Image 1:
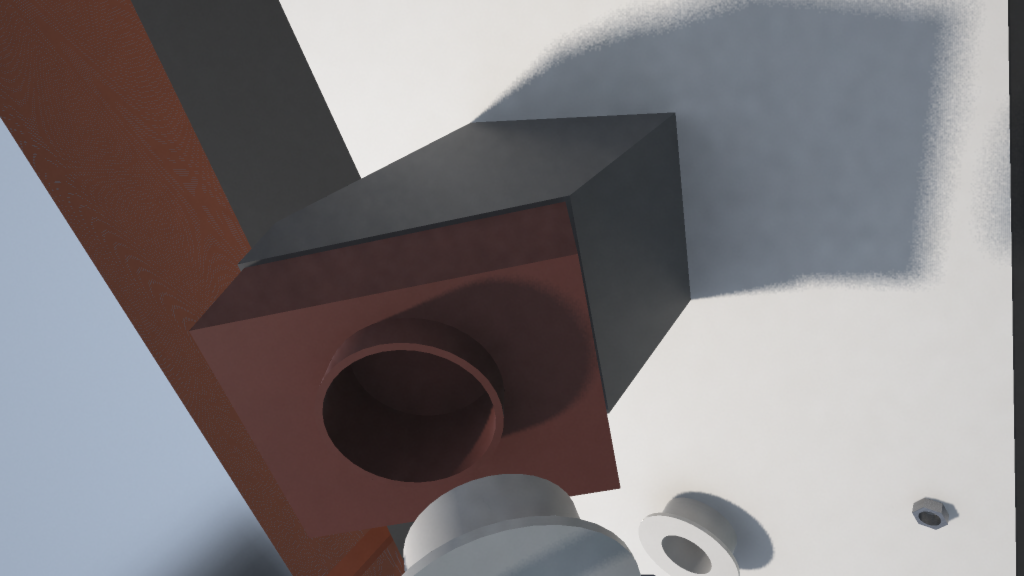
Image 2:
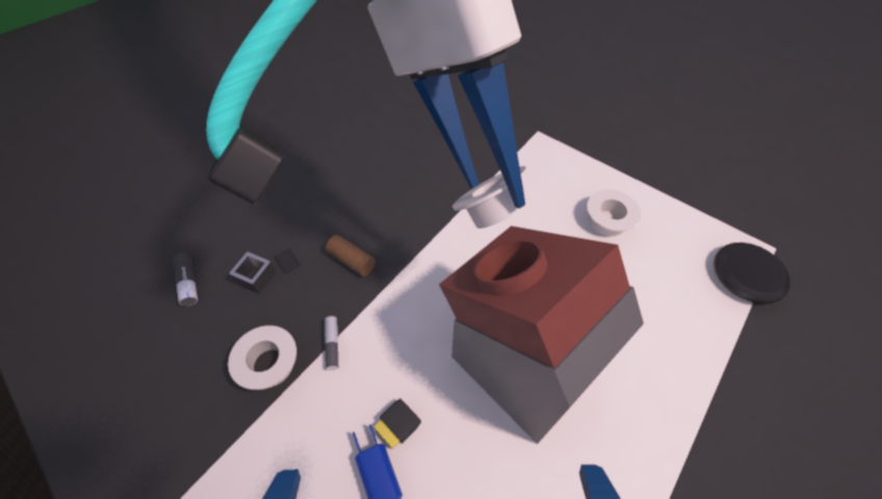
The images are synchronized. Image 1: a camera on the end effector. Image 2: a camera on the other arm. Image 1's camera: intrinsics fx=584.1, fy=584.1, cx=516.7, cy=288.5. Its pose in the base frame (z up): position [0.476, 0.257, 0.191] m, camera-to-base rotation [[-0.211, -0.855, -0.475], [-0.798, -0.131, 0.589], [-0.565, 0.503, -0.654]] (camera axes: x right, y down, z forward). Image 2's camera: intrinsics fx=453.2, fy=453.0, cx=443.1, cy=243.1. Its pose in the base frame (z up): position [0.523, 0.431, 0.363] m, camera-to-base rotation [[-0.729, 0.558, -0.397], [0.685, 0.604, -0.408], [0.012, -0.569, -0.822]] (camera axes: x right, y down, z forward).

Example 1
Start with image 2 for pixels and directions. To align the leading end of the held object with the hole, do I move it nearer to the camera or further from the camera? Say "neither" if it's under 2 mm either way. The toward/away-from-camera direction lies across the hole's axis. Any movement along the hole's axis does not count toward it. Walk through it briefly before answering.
Image 2: leading end at (502, 212), hole at (507, 260)
Image 1: leading end at (493, 541), hole at (409, 420)
Let g be the gap along the axis, d the offset away from image 2's camera, and s the offset to the right in image 2
s ≈ 8.2 mm
In image 2 it looks 28.8 mm out along the axis: 0.86 g + 0.5 d - 0.01 s = 28.8
In image 1 it looks 22.9 mm across the axis (right is positive): 0.99 d - 0.13 s = 22.9
Solving: g = 19.5 mm, d = 24.2 mm
Answer: Nearer
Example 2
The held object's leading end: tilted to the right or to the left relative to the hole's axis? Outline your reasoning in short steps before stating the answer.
Leading end at (502, 212)
10 mm back along its center line: (495, 199)
If it were straight, that would be at (497, 199)
The difference has a component of 1.7 px to the left
At about 1.61 px/mm, that's 1.7 / 1.61 = 1.1 mm
Its back end leans asin(1.1 / 10) = 6° that way, so its leading end points to the right
Answer: Right
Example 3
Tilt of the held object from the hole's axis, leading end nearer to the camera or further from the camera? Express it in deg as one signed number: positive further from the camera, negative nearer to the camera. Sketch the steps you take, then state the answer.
If it were straight, the held object would be seen about 65° from end-on
It's seen about 77° from end-on
Its back end leans 77 - 65 = 12° further from the camera, so its leading end points nearer to the camera
Answer: -12
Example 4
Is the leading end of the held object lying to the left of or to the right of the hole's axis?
Right
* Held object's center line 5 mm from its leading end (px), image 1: (498, 560)
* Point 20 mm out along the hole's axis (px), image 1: (394, 489)
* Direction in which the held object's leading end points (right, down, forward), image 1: [-0.23, -0.45, 0.86]
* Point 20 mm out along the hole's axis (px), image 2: (496, 232)
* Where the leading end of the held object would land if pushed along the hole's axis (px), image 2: (512, 237)
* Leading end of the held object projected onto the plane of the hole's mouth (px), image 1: (495, 472)
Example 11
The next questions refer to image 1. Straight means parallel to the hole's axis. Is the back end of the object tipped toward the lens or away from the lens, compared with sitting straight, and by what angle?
Toward the lens, 3°
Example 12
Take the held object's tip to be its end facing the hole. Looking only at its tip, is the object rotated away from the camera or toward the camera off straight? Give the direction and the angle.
Away from the camera, 3°
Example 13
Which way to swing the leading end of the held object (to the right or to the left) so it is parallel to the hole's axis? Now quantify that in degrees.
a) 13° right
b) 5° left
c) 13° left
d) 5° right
a
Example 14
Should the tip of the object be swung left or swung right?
It should be swung right.
